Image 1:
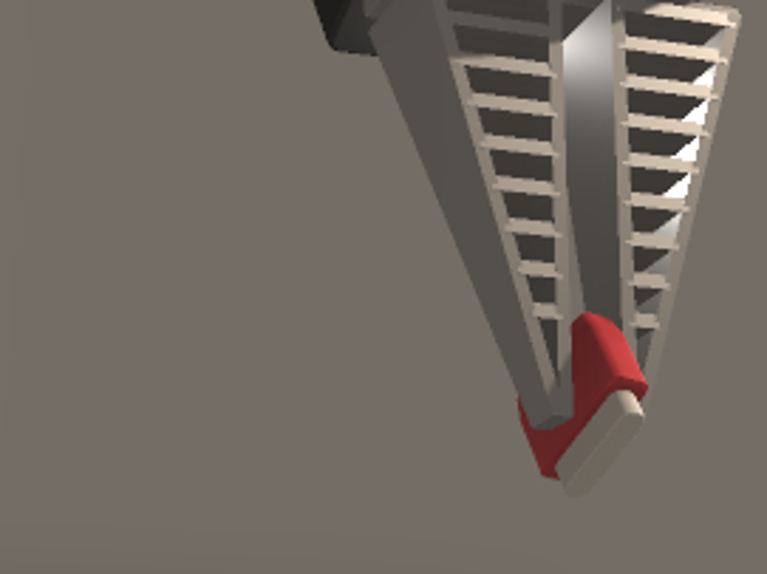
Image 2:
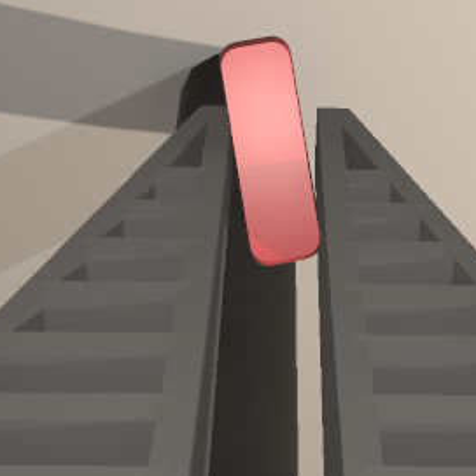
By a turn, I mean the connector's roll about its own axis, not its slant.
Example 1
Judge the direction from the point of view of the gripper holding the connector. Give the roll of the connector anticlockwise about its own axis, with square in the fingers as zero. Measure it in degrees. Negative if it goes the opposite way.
11
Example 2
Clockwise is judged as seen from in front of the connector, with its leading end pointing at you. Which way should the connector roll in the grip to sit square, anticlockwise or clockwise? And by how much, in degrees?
anticlockwise, 11°
